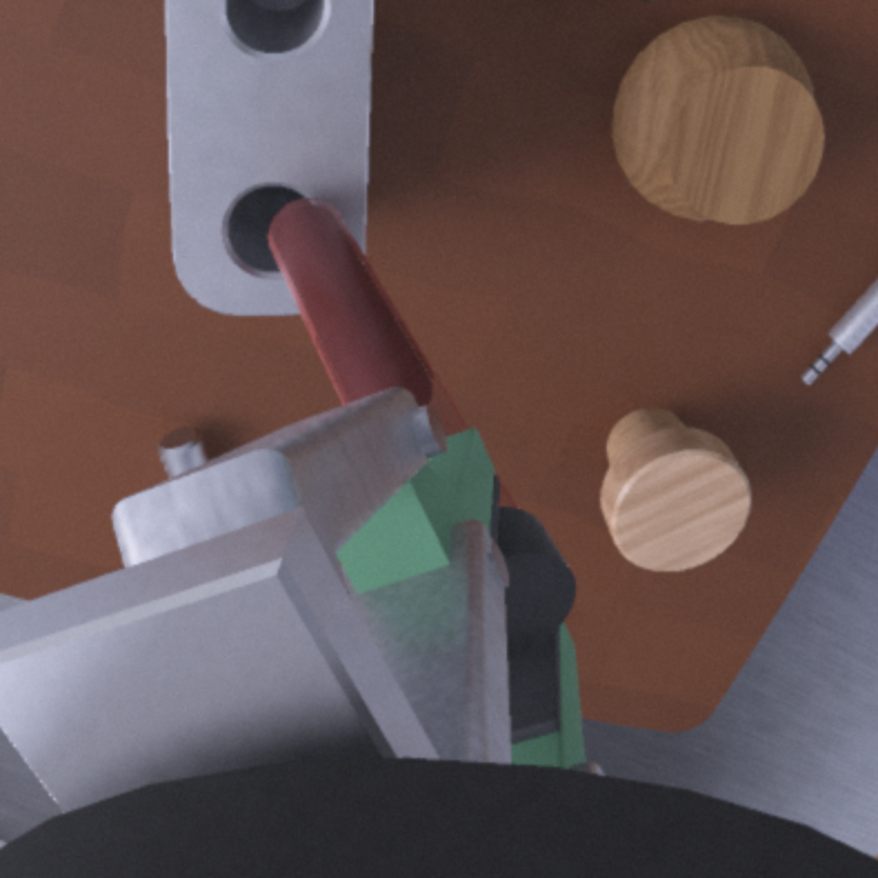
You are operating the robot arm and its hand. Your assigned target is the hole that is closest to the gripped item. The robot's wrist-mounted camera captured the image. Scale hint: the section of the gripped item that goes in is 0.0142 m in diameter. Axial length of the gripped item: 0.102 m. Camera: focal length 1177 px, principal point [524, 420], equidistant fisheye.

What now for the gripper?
Swing the gripped item's rear end 12 degrees left and 5 degrees towards the camera, pivoting on its leading end. Shift the gripped item 5.8 mm left and 1.1 mm away from the camera. Then slide it straight in.

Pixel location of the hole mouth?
[273, 231]

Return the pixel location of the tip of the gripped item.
[304, 230]

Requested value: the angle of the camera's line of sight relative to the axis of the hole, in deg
21

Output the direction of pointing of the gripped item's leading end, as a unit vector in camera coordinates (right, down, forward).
[-0.38, -0.55, 0.74]

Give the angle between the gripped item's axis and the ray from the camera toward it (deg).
29

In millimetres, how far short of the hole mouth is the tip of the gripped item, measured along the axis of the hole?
2.6 mm

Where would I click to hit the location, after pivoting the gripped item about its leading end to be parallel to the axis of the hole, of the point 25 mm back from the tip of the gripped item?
[306, 284]

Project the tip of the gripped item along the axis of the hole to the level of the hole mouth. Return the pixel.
[304, 225]
